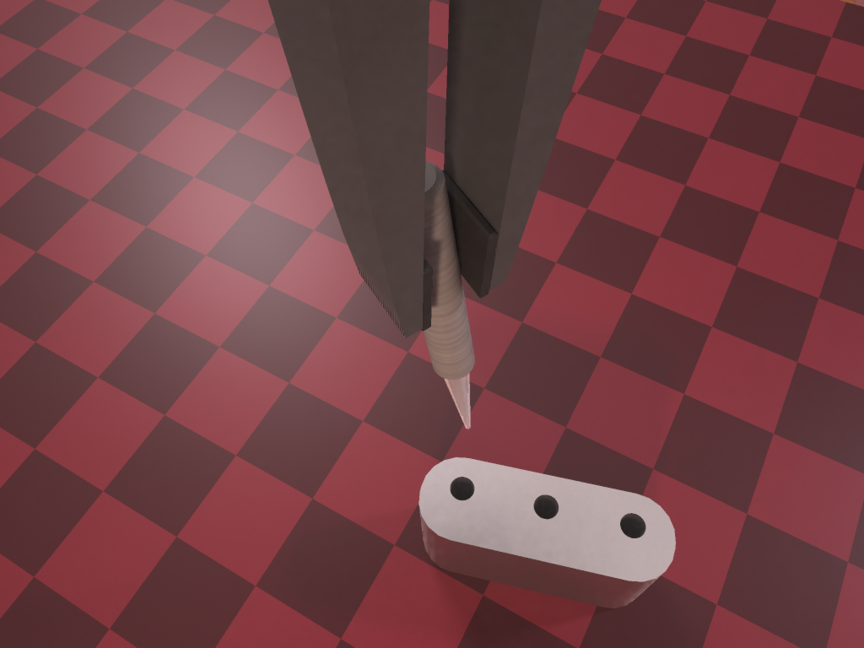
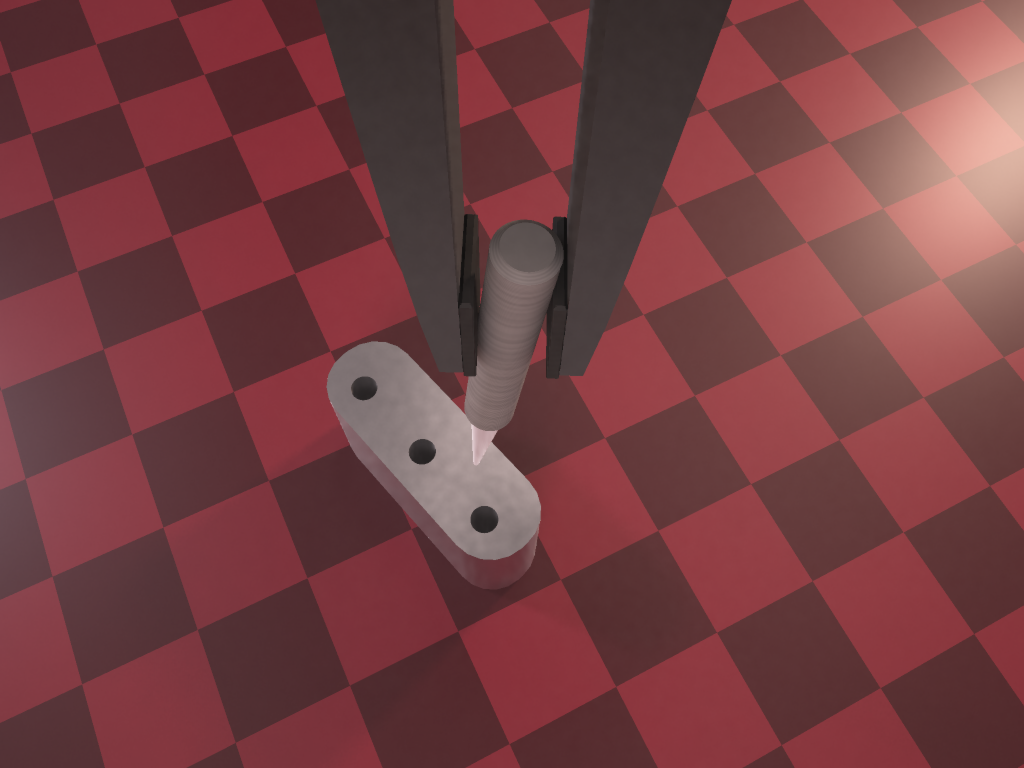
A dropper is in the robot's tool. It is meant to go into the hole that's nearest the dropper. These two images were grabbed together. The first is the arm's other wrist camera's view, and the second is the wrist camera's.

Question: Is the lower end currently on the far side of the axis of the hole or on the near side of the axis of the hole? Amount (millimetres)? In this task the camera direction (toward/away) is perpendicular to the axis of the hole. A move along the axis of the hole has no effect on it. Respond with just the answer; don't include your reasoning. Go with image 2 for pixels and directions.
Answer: 0 mm
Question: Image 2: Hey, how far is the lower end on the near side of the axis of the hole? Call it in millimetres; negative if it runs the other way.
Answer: 0
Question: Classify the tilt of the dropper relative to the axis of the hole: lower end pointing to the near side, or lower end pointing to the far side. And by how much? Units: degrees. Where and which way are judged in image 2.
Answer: far side, 3°
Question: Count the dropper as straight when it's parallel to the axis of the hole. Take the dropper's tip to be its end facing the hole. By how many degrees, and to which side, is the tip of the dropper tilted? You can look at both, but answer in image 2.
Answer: 5° to the left
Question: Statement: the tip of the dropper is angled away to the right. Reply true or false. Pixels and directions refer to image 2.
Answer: false
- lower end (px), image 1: (467, 426)
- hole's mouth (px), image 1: (462, 488)
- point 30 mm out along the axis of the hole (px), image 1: (463, 446)
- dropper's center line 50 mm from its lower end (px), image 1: (441, 308)
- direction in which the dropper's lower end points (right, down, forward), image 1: [0.13, 0.51, 0.85]
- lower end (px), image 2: (476, 462)
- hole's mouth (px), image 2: (484, 519)
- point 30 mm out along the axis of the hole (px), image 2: (481, 479)
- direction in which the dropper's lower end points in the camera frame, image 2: [-0.11, 0.36, 0.93]
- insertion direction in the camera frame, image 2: [-0.01, 0.41, 0.91]
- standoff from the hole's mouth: 41 mm
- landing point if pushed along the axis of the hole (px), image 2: (480, 519)
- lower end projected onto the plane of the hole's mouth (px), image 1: (465, 486)
